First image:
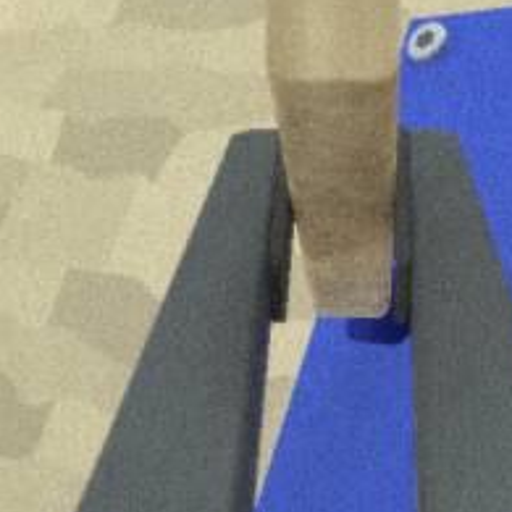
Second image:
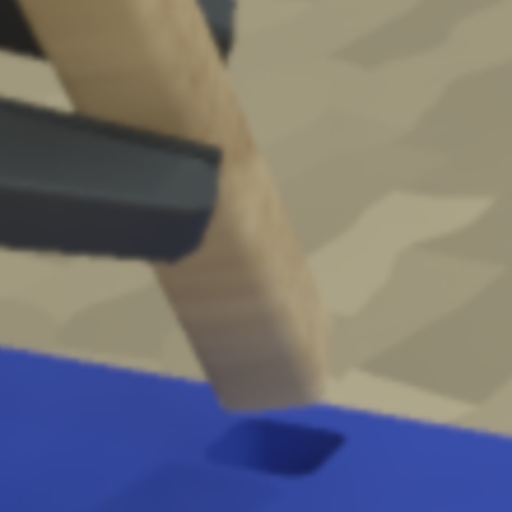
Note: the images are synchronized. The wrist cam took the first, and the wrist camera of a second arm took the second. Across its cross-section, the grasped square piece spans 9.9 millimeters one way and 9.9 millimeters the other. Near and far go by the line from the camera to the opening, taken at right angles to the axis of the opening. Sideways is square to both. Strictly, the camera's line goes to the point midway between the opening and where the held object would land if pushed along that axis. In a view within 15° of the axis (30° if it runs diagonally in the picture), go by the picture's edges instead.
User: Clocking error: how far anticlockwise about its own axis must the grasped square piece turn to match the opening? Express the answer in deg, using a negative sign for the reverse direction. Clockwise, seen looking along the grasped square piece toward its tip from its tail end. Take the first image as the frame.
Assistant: -15
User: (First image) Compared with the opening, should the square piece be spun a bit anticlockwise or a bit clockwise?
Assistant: clockwise
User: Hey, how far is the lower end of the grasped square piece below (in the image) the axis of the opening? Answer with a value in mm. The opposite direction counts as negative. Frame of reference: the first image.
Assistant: 0
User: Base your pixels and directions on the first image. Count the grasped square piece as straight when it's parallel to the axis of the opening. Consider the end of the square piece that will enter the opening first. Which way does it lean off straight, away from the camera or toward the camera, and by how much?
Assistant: Away from the camera, 33°
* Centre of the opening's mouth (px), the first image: (384, 305)
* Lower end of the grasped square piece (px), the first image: (350, 279)
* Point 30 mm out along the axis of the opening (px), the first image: (242, 199)
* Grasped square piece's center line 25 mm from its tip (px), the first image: (346, 211)
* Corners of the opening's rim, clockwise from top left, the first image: (363, 267), (428, 269), (406, 346), (340, 340)
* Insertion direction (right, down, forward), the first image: [0.57, 0.46, 0.69]
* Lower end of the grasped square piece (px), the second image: (275, 361)
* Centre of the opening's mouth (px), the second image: (274, 447)
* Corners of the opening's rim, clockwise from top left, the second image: (194, 459), (244, 414), (354, 434), (306, 480)
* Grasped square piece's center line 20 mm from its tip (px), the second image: (209, 218)
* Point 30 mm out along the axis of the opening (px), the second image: (272, 109)
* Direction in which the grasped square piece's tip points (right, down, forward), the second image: [0.25, 0.38, 0.89]
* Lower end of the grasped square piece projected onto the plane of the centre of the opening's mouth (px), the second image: (276, 447)
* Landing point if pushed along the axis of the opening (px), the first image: (384, 304)
